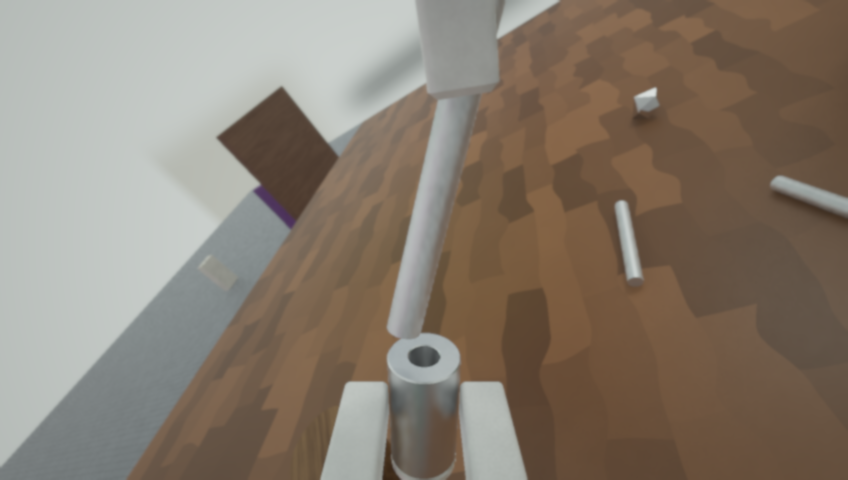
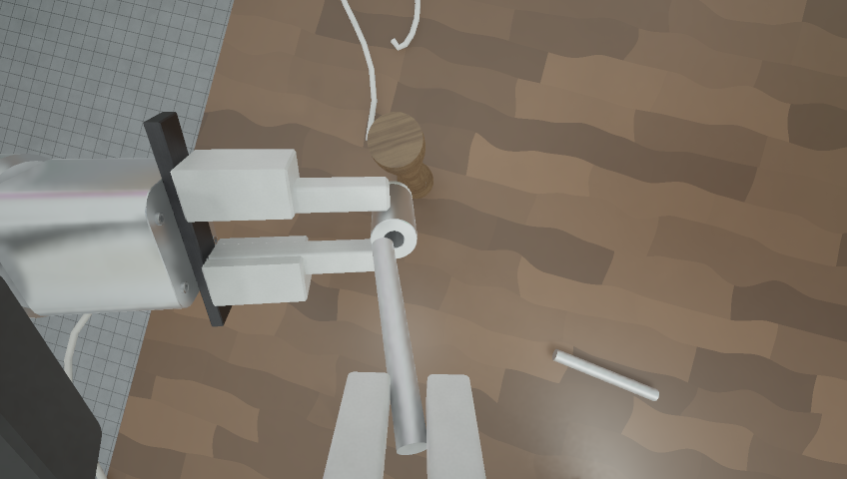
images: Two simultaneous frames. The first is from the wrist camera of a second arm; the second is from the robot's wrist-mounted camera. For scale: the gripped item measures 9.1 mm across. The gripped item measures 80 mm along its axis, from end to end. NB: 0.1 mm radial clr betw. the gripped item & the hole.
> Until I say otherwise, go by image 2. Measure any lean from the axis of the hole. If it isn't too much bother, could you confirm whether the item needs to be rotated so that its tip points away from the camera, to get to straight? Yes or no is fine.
Yes
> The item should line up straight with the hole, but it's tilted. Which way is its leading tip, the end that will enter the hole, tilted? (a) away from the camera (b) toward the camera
b
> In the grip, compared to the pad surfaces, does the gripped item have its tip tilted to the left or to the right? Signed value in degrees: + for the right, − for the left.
-11
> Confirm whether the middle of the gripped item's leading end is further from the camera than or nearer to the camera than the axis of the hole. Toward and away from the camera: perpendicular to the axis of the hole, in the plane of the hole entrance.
nearer
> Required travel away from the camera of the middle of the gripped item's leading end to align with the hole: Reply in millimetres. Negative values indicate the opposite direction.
5
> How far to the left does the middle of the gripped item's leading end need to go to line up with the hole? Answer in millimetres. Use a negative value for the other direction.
-5
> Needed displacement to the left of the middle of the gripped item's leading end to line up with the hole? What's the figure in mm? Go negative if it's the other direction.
-5
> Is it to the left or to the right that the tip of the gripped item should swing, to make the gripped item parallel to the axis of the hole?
right
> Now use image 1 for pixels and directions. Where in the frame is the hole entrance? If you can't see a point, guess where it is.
(424, 355)
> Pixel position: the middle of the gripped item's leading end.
(403, 329)
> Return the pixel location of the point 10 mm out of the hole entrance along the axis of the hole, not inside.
(424, 327)
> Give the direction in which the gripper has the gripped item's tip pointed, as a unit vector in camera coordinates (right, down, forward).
[-0.22, 0.93, 0.30]
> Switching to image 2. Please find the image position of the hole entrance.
(394, 240)
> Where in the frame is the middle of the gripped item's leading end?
(382, 245)
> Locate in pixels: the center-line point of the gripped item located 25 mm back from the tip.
(389, 292)
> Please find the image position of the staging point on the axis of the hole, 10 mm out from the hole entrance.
(394, 252)
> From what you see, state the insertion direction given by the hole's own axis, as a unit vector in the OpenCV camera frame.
[-0.08, -0.52, 0.85]
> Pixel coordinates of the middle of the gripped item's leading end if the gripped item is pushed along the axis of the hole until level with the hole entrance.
(382, 229)
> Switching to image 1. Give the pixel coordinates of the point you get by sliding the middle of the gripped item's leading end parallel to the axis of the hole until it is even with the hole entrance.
(404, 367)
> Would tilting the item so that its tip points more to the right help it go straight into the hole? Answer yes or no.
yes
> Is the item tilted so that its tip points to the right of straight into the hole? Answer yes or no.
no
